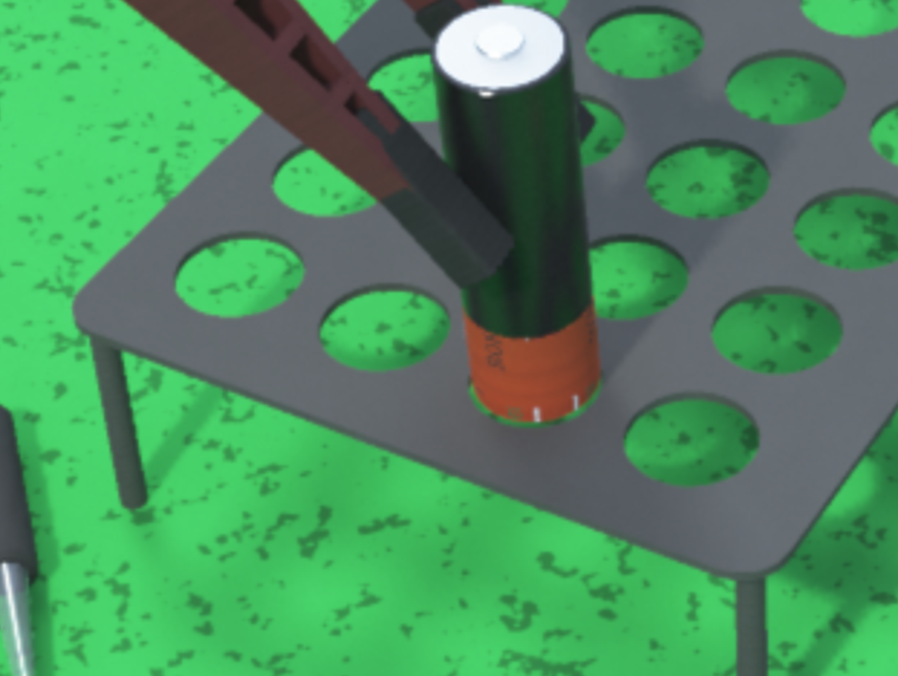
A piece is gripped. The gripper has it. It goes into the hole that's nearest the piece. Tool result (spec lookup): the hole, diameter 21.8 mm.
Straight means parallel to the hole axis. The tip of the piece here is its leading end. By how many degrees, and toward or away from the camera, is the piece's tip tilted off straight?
2.2 degrees, away from the camera.
